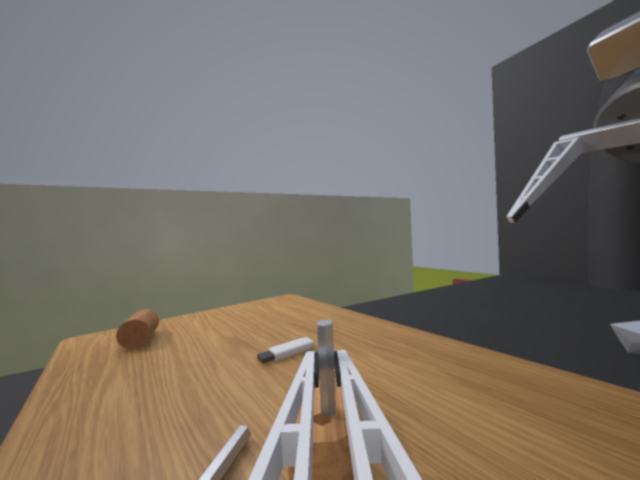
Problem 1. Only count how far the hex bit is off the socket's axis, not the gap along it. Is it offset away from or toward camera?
Away

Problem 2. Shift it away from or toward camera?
Toward

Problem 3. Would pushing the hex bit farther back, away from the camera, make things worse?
Yes

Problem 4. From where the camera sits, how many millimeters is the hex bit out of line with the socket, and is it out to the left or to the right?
3.0 mm, to the right
